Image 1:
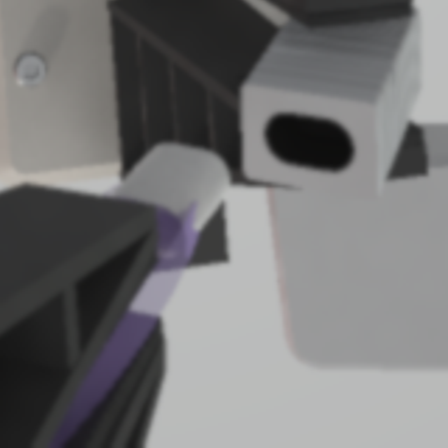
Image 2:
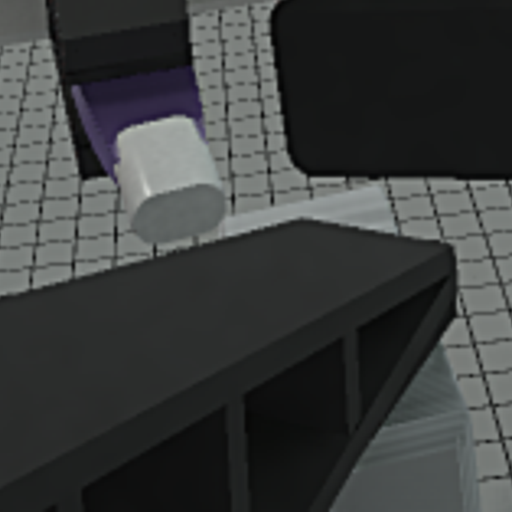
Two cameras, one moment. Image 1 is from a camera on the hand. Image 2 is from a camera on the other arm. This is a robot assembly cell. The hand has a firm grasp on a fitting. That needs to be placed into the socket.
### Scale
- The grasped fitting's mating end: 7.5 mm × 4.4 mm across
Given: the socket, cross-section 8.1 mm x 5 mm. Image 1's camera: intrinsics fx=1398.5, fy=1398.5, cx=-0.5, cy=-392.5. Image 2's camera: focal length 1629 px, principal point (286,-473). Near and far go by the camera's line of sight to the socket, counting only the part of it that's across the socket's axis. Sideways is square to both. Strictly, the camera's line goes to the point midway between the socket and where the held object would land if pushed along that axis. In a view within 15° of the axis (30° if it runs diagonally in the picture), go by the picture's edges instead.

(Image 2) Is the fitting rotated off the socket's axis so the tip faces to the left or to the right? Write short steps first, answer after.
Tip at (180,214)
10 mm back along its center line: (155,142)
If it were straight, that would be at (167,142)
The difference has a component of 12.1 px to the left
At about 12.58 px/mm, that's 12.1 / 12.58 = 1.0 mm
Its rear end leans asin(1.0 / 10) = 6° that way, so its tip points to the right
=> Right
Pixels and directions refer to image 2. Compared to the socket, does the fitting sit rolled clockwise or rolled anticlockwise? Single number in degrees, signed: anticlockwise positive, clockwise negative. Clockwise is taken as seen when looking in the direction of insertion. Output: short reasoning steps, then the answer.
Across its tip, its midline runs from (131,226) to (228,202)
Matched to the socket, that would run from (131,227) to (227,201)
So it's rolled about 1° anticlockwise
=> 1
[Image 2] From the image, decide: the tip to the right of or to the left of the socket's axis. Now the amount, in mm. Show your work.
Tip at (180,214), socket at (308,256)
Gap along the axis ≈ 7.5 mm
Pushed straight in, it lands at (190,276)
Its miss has a component of 119.0 px to the left
Scale that way ≈ 14.3 px/mm
Offset = 119.0 / 14.3 = 8.3 mm
=> 8.3 mm left
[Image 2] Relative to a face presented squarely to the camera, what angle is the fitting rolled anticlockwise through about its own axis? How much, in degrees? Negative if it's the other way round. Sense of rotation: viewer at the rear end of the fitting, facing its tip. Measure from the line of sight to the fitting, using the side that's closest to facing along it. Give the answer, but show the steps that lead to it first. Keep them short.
Across its tip, its midline runs from (131,226) to (228,202)
Square to the camera, that would run from (133,234) to (226,194)
So it's rolled about 11° anticlockwise
=> 11
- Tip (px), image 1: (190,170)
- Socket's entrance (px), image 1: (308,142)
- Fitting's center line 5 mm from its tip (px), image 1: (165,199)
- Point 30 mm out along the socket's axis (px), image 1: (204,340)
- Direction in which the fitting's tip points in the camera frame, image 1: [0.52, -0.13, 0.84]
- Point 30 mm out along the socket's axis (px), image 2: (248,51)
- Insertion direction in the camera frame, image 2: [0.17, 0.17, -0.97]
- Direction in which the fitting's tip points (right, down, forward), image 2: [0.26, 0.18, -0.95]
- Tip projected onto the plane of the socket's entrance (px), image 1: (216,131)
